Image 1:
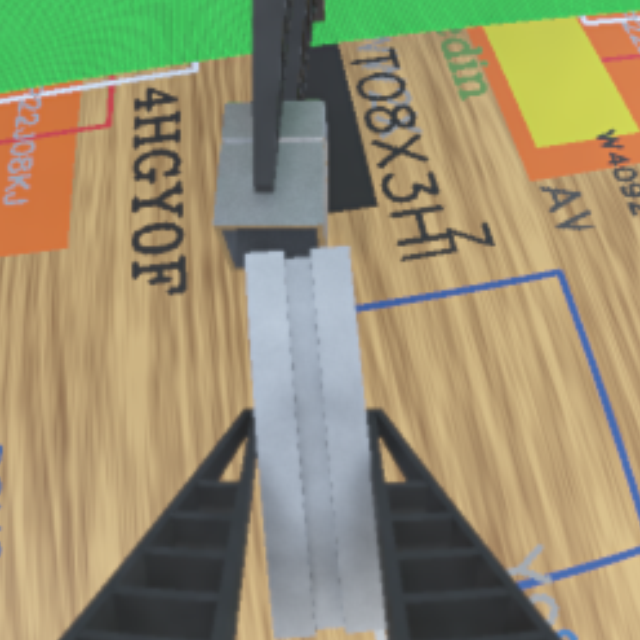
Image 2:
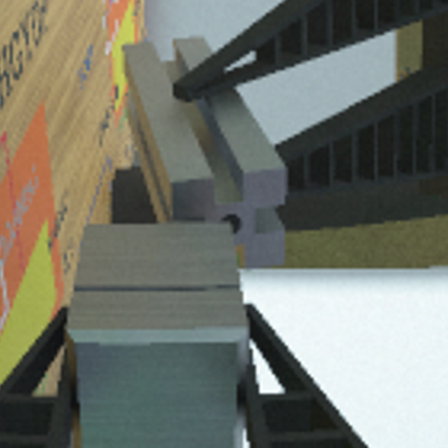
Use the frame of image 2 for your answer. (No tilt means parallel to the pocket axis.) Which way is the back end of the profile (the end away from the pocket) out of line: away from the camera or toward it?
Toward it
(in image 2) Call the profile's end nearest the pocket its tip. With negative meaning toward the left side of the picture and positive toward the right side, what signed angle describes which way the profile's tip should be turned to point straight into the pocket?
-8°
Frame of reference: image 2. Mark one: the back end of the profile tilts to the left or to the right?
left
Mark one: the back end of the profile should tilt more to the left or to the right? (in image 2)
right
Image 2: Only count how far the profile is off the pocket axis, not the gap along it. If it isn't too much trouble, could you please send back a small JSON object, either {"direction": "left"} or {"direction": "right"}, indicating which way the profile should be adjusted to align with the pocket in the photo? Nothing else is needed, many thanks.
{"direction": "left"}
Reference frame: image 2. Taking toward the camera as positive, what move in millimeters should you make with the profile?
-5.8 mm
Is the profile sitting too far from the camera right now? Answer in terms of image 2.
No
